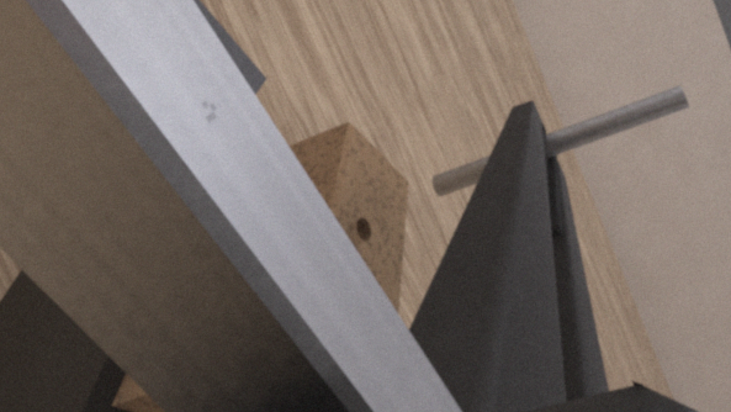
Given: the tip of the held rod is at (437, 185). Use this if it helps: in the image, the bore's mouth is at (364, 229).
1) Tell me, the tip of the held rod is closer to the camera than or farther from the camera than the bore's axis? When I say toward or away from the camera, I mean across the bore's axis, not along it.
Farther
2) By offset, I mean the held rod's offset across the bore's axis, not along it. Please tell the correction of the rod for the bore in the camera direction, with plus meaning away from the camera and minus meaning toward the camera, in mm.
-6.1 mm
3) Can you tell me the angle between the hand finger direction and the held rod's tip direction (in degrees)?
90
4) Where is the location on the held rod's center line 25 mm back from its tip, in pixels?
(543, 147)
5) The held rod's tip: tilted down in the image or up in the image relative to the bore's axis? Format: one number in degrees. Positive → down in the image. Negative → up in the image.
0
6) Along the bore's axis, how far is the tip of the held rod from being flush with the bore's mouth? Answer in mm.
15.9 mm
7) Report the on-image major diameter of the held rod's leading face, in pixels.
22
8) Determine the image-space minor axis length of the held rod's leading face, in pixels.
9
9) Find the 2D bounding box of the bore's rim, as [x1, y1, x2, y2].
[356, 217, 371, 241]
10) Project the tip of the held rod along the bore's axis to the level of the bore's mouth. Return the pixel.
(374, 209)
